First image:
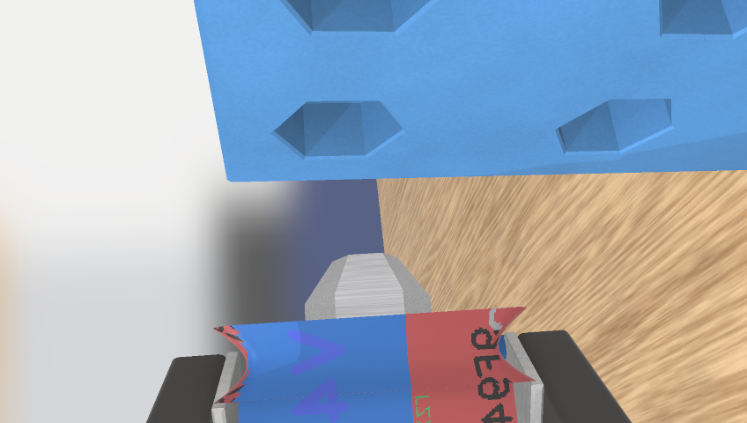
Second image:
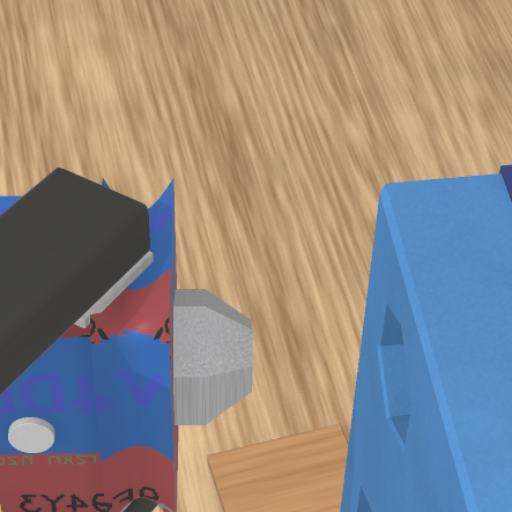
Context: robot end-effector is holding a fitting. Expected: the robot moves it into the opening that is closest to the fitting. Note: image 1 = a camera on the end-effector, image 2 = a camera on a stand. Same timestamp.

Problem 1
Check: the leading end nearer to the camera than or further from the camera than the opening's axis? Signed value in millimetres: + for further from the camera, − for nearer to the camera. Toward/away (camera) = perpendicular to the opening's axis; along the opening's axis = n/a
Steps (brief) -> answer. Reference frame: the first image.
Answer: The first image: leading end at (365, 259), opening at (339, 132)
The second image: leading end at (251, 355), opening at (393, 374)
Let g be the gap along the axis, d the offset away from the first image's camera, and s the offset to the right in the first image
s ≈ 3.3 mm
In the first image it looks 27.4 mm out along the axis: 0.87 g + 0.49 d - 0.01 s = 27.4
In the second image it looks -6.3 mm across the axis (down is positive): -0.73 d + 0.68 s = -6.3
Solving: g = 24.9 mm, d = 11.7 mm
Answer: +11.7
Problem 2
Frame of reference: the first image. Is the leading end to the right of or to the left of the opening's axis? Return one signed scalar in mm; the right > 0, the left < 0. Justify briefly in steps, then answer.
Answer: Leading end at (365, 259), opening at (339, 132)
Gap along the axis ≈ 24.9 mm
Pushed straight in, it lands at (356, 156)
Its miss has a component of 15.0 px to the right
Scale that way ≈ 4.53 px/mm
Offset = 15.0 / 4.53 = 3.3 mm
Answer: +3.3
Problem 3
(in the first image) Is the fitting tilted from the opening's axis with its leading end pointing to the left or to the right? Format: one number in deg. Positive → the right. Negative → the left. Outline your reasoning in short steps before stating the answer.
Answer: Leading end at (365, 259)
30 mm back along its center line: (374, 404)
If it were straight, that would be at (376, 403)
The difference has a component of 2.1 px to the left
At about 4.98 px/mm, that's 2.1 / 4.98 = 0.4 mm
Its rear end leans asin(0.4 / 30) = 1° that way, so its leading end points to the right
Answer: +1
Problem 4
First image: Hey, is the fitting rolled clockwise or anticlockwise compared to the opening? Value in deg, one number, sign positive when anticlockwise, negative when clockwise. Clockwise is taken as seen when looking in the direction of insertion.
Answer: +6
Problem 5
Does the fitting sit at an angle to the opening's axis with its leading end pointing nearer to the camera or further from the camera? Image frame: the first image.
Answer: Nearer
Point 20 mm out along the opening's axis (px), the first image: (345, 219)
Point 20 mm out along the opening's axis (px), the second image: (286, 385)
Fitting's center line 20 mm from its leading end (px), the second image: (146, 356)
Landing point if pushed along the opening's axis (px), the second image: (379, 342)
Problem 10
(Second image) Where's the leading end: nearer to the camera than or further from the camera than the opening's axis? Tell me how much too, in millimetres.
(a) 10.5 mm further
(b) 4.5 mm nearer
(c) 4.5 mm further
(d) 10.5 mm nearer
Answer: a
